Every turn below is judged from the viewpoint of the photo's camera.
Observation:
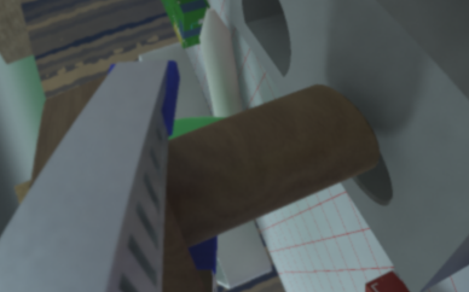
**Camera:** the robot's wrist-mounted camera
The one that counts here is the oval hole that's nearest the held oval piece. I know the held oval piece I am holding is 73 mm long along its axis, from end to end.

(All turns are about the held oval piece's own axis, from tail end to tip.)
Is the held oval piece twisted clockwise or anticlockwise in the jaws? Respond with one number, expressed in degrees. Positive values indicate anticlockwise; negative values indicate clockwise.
30
